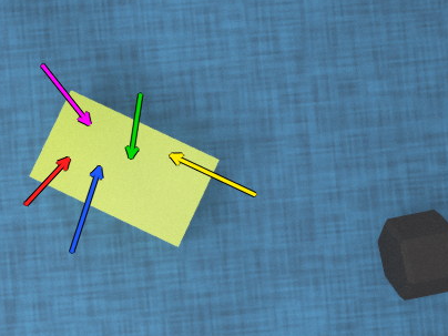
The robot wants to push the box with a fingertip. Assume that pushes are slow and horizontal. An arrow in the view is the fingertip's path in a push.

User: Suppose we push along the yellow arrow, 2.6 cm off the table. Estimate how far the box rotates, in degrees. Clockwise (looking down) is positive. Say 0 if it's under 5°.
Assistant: -12
